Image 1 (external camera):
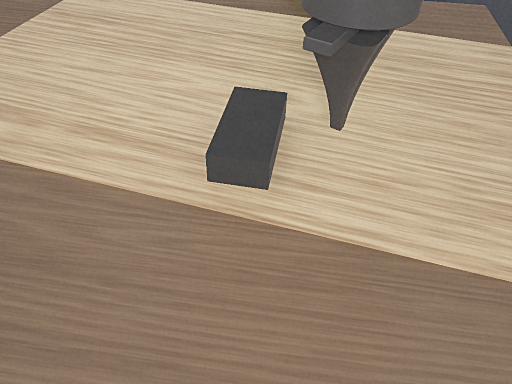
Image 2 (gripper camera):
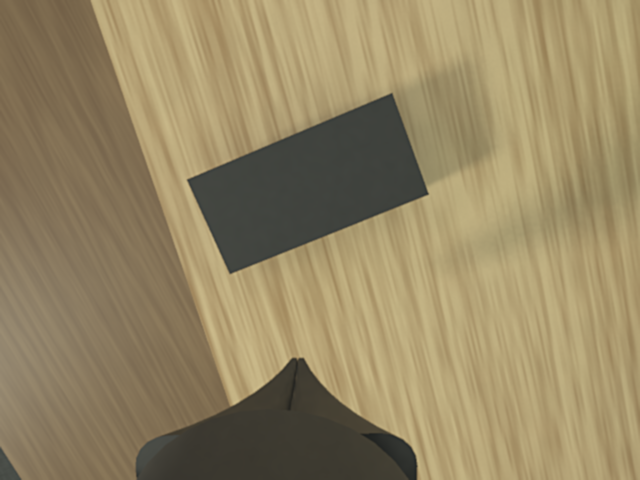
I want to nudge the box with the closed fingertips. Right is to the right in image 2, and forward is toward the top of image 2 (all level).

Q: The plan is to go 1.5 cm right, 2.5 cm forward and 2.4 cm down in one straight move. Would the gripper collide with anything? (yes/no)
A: no
